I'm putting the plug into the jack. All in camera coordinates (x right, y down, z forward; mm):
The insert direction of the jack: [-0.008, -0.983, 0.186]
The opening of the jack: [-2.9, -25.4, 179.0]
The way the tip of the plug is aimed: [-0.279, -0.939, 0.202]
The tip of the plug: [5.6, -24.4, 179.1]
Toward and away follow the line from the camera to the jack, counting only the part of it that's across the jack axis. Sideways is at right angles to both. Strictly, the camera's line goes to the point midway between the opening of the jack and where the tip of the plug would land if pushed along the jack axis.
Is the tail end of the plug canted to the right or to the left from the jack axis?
right
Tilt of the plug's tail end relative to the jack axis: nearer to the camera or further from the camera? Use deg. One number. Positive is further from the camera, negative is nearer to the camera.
-1
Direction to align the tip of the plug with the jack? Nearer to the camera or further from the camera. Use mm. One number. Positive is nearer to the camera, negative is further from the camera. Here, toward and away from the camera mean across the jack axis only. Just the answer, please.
0
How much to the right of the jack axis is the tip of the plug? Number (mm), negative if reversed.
9
